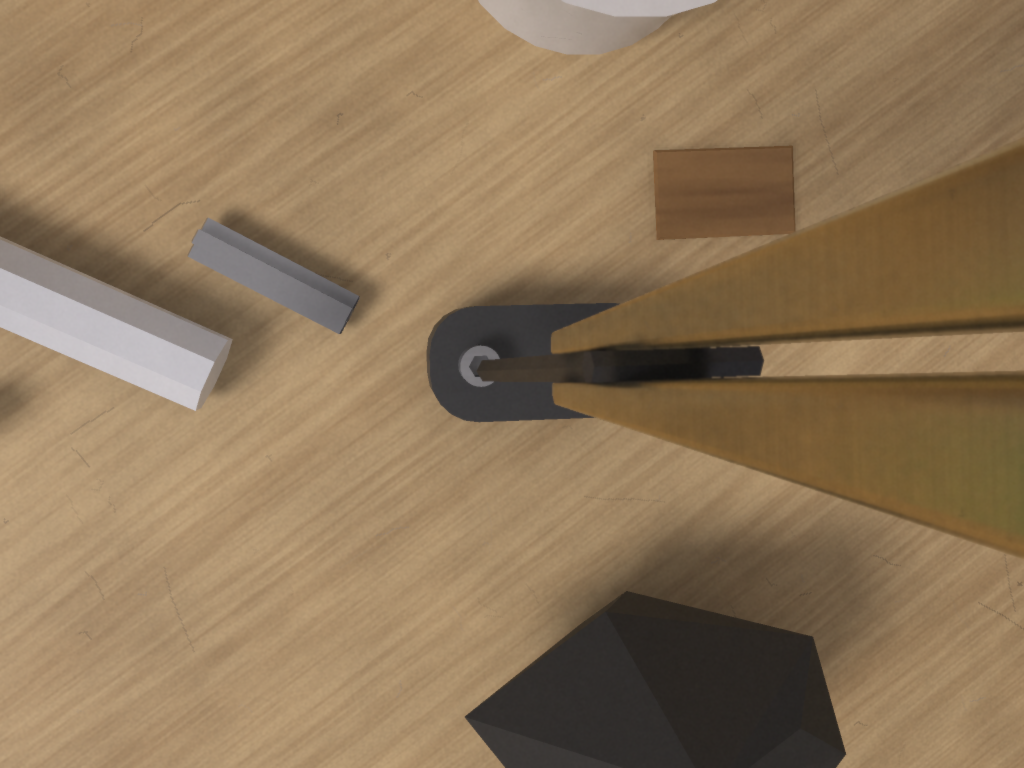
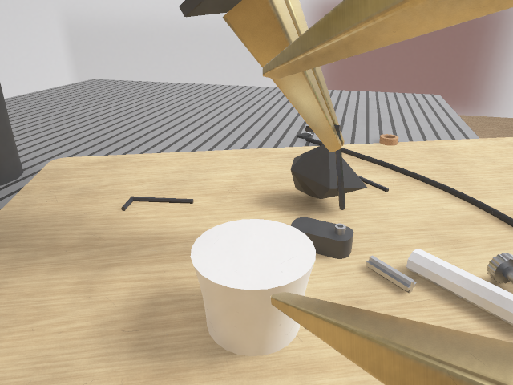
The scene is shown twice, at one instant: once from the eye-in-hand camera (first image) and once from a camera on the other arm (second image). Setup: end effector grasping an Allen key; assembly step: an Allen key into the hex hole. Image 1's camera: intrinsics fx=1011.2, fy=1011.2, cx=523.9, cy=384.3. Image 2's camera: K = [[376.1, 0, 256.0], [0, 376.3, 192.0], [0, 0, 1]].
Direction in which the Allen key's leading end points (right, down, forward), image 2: [0.16, 0.90, 0.41]
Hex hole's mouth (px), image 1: (480, 366)
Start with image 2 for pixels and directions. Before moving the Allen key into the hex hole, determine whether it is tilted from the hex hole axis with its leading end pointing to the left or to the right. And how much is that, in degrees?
9 degrees right
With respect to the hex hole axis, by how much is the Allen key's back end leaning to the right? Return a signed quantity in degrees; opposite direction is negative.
-9
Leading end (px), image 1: (488, 370)
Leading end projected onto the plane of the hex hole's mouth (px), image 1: (480, 366)
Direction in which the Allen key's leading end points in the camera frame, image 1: [-0.28, 0.00, 0.96]
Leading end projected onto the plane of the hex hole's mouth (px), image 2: (340, 226)
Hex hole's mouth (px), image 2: (340, 226)
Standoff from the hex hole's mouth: 13.9 mm
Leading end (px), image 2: (342, 208)
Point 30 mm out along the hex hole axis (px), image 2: (344, 187)
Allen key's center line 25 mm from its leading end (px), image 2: (340, 176)
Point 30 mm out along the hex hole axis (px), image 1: (498, 375)
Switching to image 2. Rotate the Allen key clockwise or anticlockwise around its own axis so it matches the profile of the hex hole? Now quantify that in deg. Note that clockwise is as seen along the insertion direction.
0 degrees
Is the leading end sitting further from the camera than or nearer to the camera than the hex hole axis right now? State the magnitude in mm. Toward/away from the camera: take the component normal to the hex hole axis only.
0.1 mm further
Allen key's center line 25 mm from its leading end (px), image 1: (527, 369)
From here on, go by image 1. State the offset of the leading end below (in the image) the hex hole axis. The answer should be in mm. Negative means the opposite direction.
0.1
